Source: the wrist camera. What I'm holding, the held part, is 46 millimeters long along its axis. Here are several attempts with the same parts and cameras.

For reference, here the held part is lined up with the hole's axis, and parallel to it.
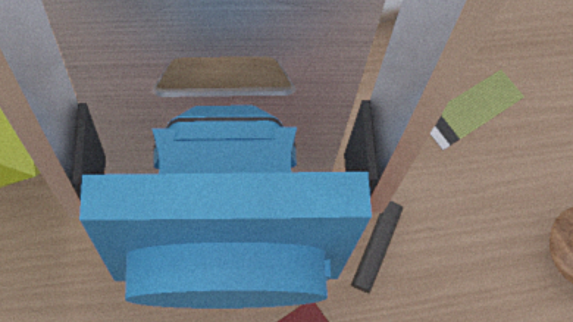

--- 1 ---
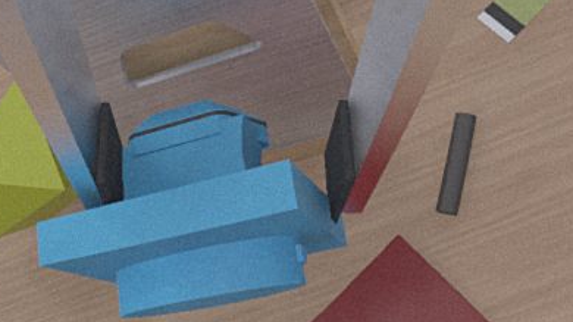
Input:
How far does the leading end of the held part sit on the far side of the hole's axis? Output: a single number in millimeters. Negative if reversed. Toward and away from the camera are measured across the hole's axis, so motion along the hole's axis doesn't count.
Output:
+3.3
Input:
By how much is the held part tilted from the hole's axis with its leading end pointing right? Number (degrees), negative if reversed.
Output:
0
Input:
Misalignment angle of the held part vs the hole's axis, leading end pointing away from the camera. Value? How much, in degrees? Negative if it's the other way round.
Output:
-3
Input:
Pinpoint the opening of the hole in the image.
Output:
(181, 53)
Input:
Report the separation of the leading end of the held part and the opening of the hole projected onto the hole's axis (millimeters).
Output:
15.6 mm

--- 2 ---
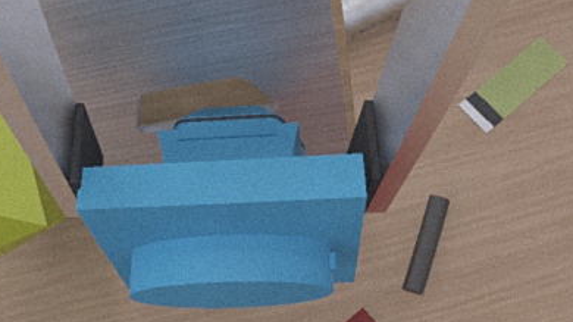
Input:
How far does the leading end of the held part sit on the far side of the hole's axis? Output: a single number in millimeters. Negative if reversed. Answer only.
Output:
+3.0
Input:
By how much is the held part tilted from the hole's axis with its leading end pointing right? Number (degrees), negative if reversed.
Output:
+4
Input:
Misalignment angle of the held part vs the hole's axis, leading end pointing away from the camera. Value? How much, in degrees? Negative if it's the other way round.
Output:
+5
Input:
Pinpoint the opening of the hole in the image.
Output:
(199, 104)
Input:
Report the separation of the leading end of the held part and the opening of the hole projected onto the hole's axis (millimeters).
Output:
3.3 mm

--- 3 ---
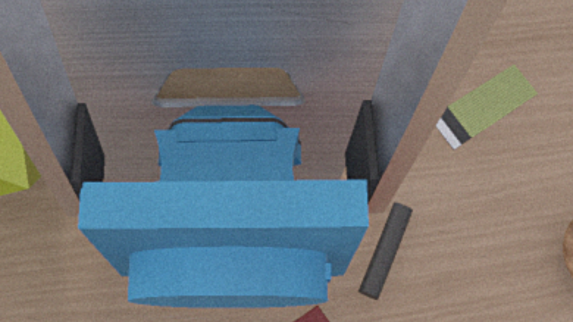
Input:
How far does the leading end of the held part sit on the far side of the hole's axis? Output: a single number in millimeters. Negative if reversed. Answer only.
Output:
+8.2
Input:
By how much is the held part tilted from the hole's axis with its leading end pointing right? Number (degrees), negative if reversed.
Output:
+1
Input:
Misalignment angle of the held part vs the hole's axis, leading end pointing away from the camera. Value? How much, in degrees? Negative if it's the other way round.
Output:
-1
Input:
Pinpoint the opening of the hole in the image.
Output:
(228, 88)
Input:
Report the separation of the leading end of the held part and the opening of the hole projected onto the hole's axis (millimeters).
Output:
3.0 mm

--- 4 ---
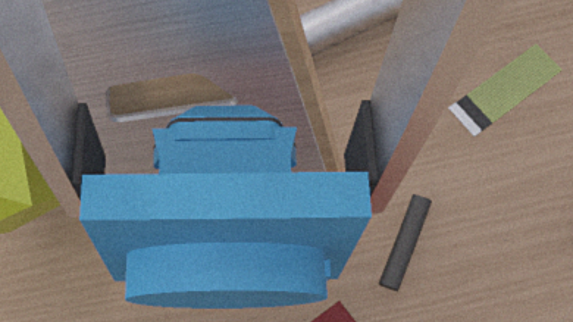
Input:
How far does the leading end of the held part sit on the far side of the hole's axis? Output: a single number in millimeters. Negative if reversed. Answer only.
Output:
-10.7
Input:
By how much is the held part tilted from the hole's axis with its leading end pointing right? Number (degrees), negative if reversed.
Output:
0
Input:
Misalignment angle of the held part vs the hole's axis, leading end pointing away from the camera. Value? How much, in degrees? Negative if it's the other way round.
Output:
-1
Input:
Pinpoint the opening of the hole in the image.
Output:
(162, 97)
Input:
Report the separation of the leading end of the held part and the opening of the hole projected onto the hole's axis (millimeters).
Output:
11.2 mm

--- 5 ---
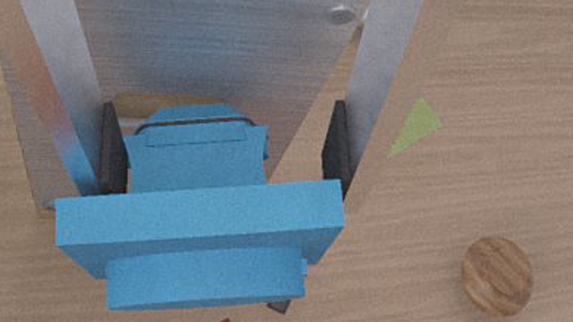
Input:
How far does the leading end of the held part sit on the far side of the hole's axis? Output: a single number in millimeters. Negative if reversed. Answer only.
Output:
-4.6
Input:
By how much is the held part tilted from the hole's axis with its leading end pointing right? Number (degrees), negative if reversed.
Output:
-3
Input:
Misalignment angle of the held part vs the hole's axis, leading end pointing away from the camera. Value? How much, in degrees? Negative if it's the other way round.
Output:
-5
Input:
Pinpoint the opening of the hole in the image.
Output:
(167, 111)
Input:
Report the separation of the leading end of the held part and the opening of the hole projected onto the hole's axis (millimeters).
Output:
3.0 mm

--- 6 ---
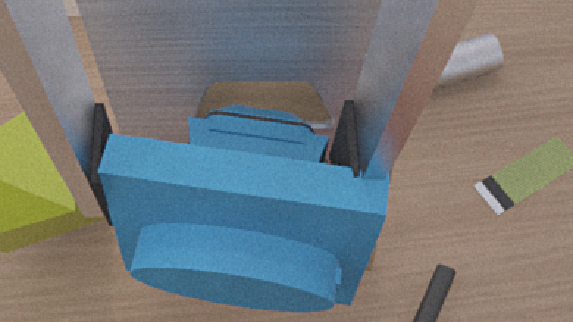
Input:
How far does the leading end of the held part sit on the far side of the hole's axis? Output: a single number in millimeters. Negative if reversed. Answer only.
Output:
+0.1
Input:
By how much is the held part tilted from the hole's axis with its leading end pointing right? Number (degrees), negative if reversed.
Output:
+7
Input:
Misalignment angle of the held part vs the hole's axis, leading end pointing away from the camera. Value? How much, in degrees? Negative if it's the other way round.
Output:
0
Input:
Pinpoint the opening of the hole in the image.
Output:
(261, 106)
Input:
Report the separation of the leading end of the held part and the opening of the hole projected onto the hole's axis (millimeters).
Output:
5.0 mm

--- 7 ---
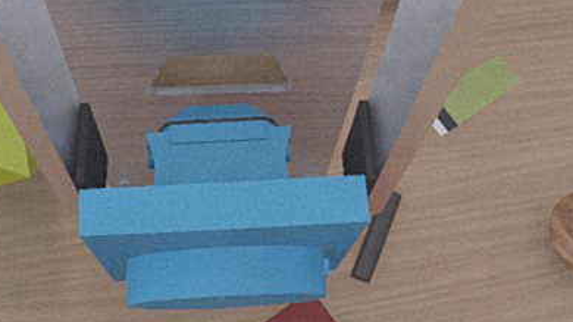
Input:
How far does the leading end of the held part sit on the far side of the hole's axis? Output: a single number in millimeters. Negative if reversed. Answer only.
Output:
+1.9
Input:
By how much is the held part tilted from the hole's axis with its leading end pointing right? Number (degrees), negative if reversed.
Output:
-1
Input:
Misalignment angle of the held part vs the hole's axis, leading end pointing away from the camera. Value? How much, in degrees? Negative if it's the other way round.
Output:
-2
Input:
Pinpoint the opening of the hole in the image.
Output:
(219, 75)
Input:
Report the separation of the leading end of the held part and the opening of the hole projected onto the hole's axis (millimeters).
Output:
10.0 mm
